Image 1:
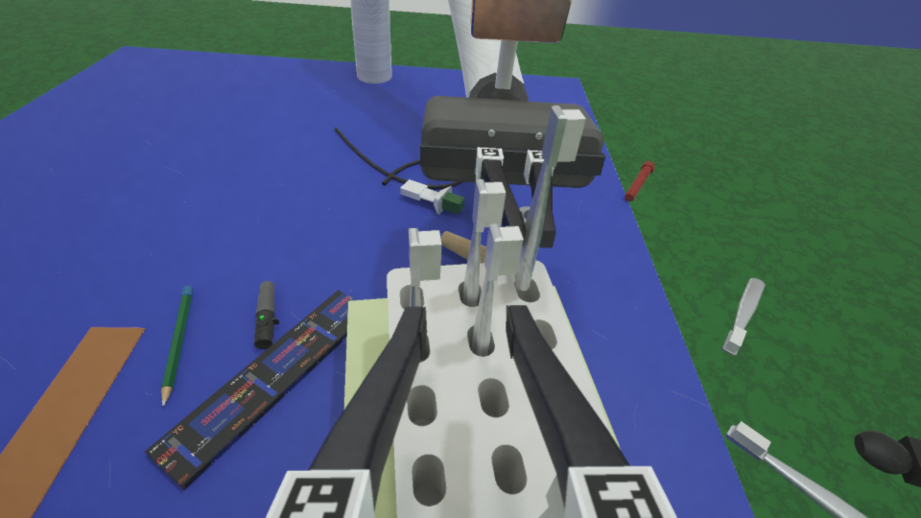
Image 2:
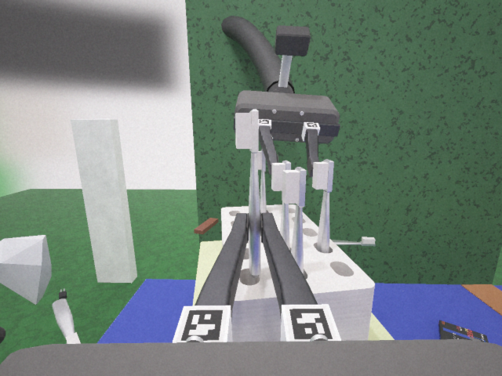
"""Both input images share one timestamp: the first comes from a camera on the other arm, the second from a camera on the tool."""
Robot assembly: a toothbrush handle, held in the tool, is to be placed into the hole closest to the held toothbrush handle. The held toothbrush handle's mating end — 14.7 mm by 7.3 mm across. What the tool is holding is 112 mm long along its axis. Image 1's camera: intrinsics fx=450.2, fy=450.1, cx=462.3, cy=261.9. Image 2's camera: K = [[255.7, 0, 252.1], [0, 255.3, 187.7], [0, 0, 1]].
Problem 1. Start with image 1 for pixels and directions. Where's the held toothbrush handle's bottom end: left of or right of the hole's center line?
Left
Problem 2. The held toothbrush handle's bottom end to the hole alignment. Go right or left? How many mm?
4 mm right
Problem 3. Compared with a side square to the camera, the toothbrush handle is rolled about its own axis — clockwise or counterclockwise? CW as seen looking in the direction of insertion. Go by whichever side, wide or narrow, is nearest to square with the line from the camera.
Counterclockwise
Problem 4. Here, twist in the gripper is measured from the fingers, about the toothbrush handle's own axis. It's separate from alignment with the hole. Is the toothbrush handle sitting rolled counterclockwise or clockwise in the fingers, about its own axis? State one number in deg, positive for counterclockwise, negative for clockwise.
+8.1
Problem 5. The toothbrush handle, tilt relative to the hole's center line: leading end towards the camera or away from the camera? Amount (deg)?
0.1° away
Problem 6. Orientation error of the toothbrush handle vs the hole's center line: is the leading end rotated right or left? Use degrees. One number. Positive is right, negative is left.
-0.2
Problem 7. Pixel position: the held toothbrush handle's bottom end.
[520, 286]
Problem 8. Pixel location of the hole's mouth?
[527, 289]
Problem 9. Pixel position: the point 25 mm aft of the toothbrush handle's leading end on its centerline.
[527, 256]
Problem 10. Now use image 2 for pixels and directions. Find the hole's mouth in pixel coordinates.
[249, 276]
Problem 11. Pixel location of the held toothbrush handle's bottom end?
[254, 274]
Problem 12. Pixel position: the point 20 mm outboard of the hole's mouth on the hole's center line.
[248, 250]
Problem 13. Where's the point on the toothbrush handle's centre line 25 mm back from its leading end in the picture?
[254, 242]
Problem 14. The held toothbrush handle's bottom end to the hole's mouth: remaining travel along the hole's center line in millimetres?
2 mm
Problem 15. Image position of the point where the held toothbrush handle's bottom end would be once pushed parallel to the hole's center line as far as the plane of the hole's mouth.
[254, 276]
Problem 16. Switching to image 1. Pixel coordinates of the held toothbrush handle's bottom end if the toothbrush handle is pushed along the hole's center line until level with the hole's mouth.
[520, 288]
